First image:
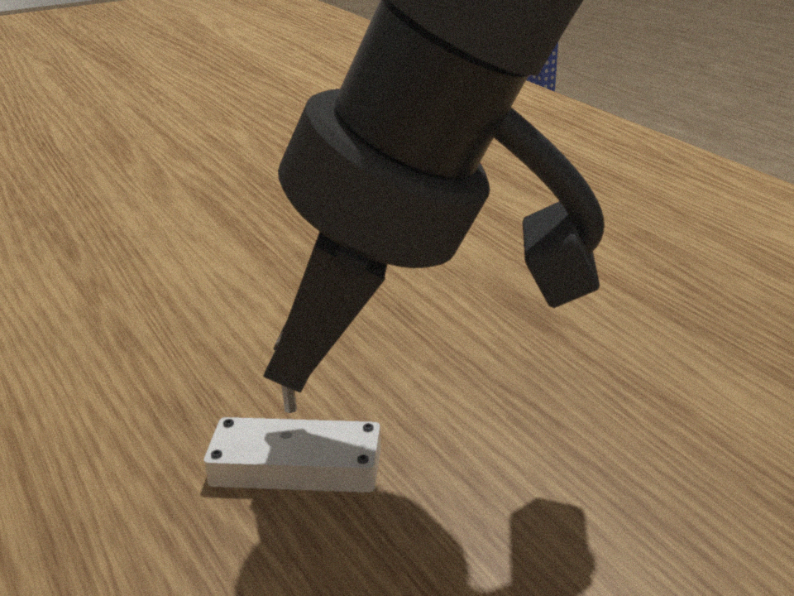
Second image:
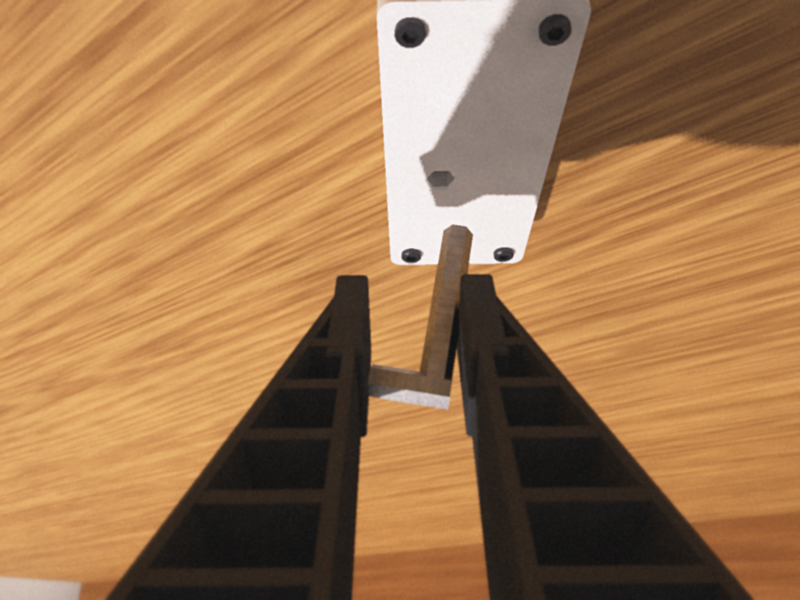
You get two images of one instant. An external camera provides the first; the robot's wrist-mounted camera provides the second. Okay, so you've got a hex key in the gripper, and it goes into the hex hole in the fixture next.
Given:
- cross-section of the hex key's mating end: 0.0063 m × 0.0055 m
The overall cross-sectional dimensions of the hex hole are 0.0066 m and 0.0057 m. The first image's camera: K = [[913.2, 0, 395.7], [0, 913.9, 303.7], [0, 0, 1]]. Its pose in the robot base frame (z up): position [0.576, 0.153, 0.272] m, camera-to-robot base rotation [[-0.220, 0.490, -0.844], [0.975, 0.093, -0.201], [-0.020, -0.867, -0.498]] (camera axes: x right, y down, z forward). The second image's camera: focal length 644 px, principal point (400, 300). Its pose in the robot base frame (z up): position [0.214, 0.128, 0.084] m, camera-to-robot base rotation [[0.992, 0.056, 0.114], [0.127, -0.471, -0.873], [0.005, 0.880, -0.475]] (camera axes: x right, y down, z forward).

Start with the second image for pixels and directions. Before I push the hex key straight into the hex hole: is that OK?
Not yet. Swing the hex key's tail end 11 degrees right and 3 degrees toward the camera, pivoting on its tip. Shift the hex key 3.3 mm left and 4.1 mm away from the camera. Then guide it straight in.
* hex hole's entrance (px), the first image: (286, 434)
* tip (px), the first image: (291, 410)
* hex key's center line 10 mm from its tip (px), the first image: (288, 392)
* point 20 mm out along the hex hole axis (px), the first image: (282, 401)
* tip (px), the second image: (458, 230)
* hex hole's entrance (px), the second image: (440, 180)
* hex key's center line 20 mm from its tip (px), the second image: (444, 319)
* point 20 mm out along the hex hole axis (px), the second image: (444, 255)
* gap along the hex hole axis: 16.7 mm
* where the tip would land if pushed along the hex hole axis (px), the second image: (454, 167)
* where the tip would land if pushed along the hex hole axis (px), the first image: (293, 438)
